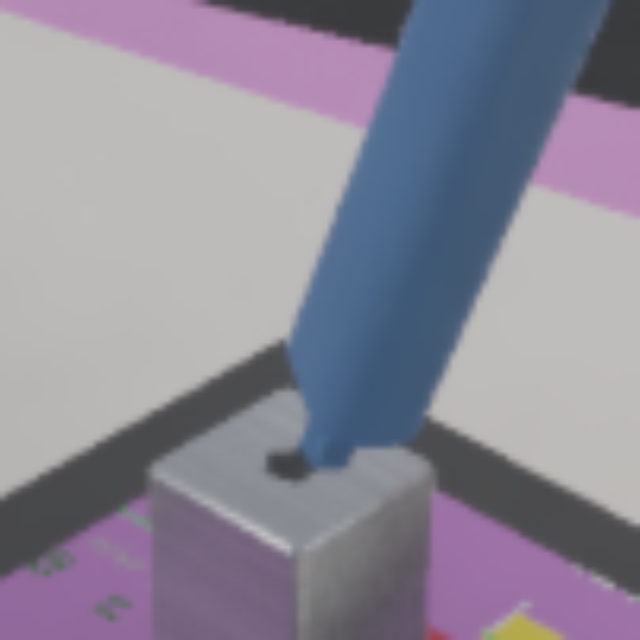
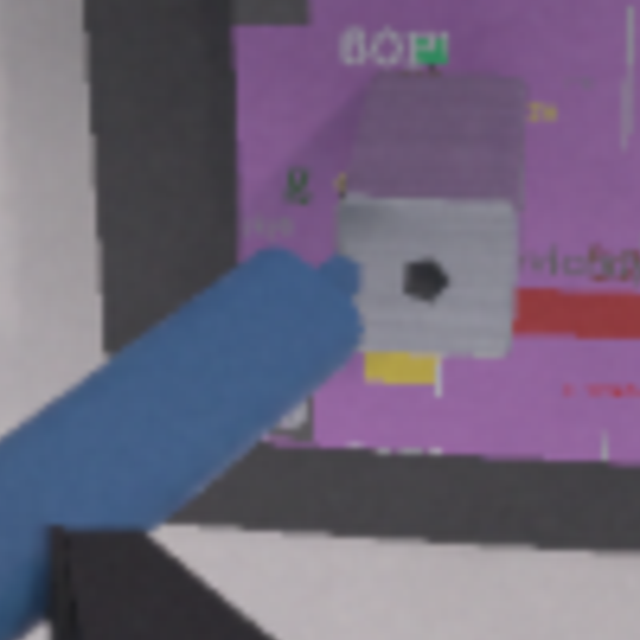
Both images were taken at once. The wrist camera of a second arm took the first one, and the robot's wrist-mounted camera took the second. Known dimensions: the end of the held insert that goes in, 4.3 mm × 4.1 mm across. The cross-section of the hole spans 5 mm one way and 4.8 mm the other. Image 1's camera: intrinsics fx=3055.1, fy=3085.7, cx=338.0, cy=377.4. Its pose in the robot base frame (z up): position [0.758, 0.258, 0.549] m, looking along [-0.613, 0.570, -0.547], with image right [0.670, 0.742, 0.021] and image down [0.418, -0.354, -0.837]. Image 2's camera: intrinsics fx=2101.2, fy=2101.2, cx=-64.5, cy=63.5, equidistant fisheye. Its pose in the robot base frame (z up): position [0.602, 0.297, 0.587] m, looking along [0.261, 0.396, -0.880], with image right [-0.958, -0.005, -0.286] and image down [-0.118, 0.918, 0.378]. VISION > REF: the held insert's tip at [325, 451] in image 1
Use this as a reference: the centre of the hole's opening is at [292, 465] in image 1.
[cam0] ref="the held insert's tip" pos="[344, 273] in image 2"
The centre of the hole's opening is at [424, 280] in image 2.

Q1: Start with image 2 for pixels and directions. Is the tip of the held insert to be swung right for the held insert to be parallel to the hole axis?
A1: No
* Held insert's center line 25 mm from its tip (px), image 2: [206, 384]
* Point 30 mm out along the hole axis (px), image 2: [394, 447]
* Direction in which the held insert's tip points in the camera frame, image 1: [-0.25, 0.62, 0.74]
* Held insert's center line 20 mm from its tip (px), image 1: [393, 284]
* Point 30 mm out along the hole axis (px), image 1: [297, 137]
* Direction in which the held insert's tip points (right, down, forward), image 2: [0.61, -0.30, 0.73]
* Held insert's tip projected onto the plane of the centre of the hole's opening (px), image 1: [323, 520]
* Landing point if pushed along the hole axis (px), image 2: [352, 241]

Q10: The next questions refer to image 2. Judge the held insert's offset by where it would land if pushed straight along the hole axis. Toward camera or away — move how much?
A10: 2.5 mm away from the camera.

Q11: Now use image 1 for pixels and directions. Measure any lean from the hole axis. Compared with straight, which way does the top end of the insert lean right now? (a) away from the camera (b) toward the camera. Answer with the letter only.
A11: b

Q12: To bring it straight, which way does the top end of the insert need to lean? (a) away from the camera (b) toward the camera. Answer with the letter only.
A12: a
